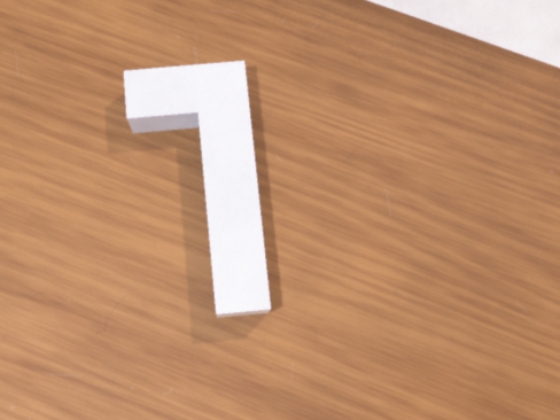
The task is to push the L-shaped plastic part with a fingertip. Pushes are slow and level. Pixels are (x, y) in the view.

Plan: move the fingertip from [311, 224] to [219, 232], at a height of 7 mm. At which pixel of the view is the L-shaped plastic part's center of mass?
[215, 168]

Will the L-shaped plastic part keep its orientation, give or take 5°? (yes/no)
no
